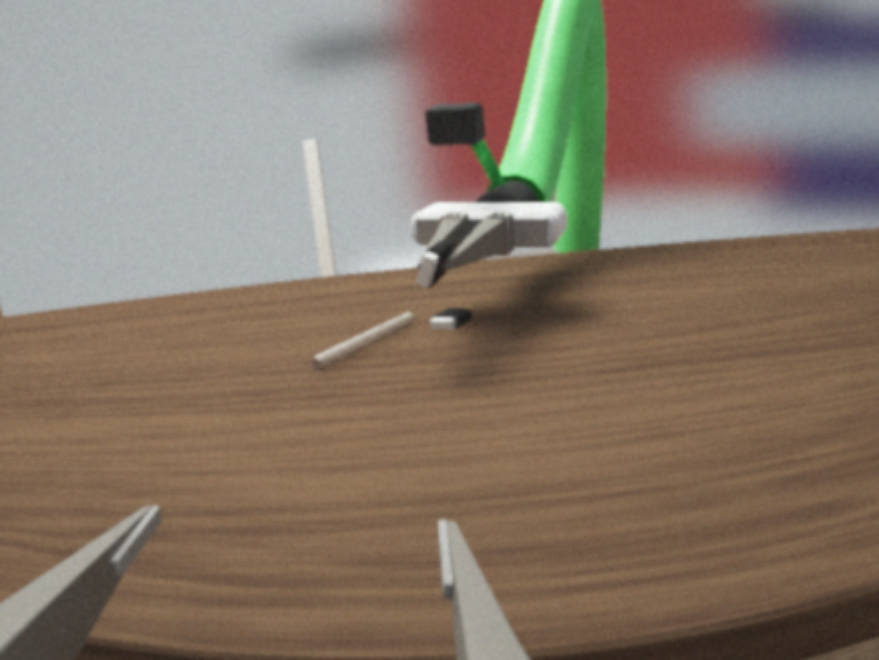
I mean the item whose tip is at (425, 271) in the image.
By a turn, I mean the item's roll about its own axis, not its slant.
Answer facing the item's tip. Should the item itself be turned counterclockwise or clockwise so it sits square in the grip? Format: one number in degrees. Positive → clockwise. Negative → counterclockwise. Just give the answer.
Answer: -20
